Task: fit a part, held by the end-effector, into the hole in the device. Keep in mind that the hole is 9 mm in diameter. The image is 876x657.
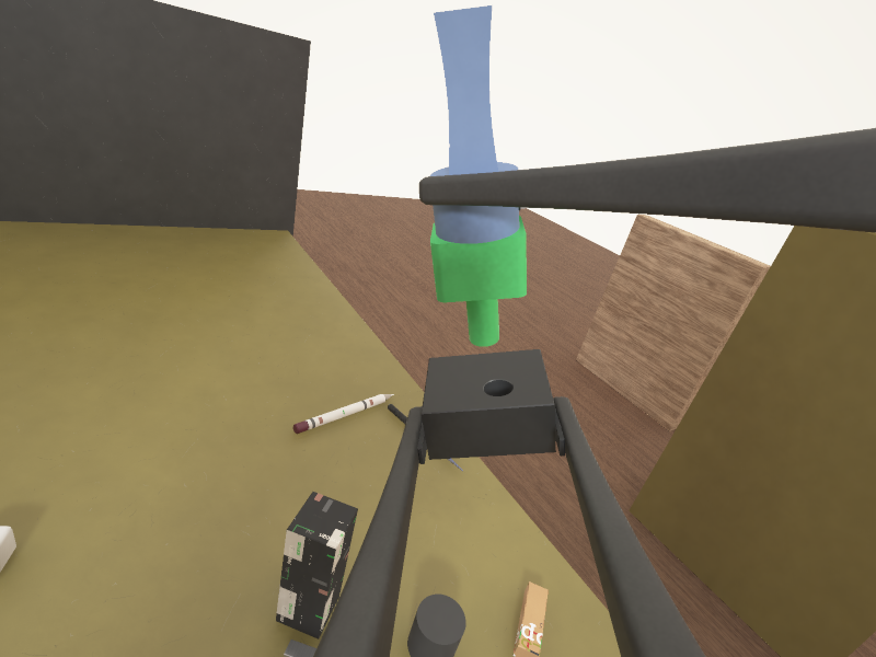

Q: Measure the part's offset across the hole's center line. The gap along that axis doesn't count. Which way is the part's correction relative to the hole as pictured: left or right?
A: Right
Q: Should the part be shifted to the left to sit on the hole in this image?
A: No
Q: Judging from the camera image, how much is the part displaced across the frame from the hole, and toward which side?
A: 2.7 mm toward the left
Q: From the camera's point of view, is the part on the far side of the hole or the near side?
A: The near side
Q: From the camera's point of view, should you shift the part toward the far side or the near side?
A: The far side
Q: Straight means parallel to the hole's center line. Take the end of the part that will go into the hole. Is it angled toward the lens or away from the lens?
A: Away from the lens
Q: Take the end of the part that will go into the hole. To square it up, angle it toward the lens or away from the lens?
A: Toward the lens
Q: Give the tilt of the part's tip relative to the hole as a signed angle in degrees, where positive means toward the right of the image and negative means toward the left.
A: -2°
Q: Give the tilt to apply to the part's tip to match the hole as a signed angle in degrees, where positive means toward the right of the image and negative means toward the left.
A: +2°
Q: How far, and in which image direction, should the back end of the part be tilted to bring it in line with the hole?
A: 2° to the left
